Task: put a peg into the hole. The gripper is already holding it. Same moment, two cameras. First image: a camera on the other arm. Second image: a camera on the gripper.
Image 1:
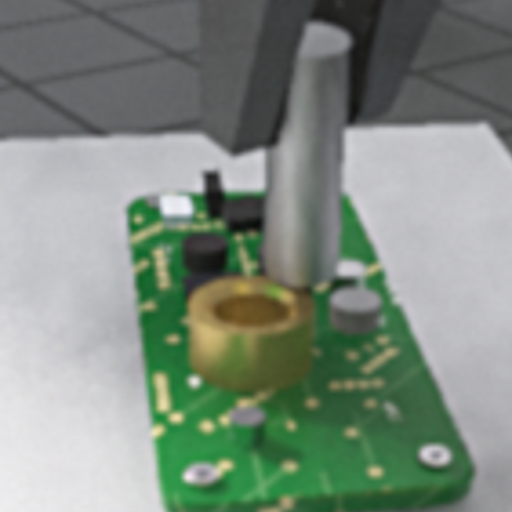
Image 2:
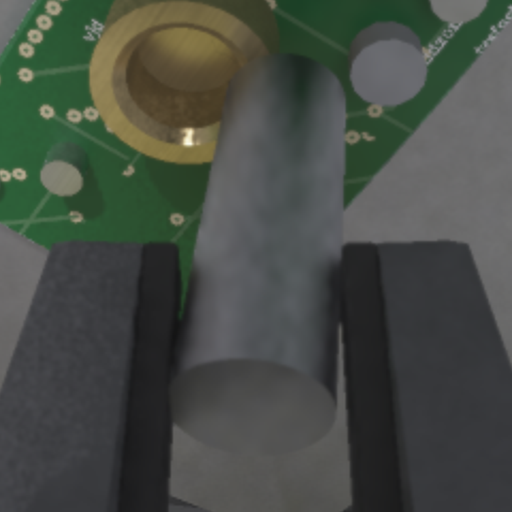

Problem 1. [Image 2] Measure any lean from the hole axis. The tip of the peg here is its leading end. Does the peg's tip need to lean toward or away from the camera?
It needs to lean away from the camera.
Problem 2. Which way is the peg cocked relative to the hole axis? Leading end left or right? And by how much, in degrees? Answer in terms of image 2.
3° right
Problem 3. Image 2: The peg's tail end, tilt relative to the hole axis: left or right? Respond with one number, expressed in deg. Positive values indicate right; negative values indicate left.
-3
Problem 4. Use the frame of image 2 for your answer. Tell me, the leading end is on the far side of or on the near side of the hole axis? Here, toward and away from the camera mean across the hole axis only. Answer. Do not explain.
near side
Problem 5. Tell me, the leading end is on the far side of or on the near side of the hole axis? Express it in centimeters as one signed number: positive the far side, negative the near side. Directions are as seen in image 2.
-0.10
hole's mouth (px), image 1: x=251, y=304
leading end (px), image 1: x=301, y=267
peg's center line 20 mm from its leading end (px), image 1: x=305, y=141
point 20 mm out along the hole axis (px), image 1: x=250, y=171
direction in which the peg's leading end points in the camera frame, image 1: [-0.05, 0.76, 0.65]
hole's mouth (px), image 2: x=182, y=86
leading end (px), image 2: x=285, y=102
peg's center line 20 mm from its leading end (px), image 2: x=268, y=257
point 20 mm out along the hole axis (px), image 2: x=156, y=217
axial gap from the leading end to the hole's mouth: 0.27 cm
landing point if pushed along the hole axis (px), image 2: x=285, y=87
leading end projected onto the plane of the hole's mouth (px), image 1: x=300, y=284
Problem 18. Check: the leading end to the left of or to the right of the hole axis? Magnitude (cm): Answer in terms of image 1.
0.71 cm right
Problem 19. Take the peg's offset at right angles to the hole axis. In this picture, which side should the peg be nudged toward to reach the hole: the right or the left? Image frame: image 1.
It should be nudged toward the left.
